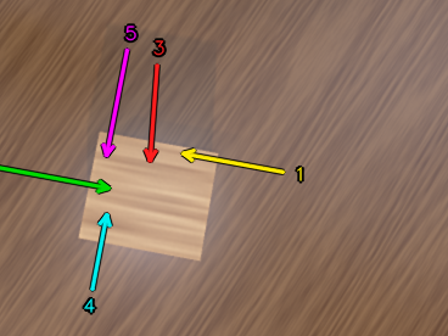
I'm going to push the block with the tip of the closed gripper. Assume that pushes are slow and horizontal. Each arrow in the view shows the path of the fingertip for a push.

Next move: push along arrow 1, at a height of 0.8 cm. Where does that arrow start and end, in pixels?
From [283, 172] to [183, 153]

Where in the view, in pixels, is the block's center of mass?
[149, 195]

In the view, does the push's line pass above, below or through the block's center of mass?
Above it

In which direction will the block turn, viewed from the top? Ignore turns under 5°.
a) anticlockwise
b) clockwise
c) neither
a
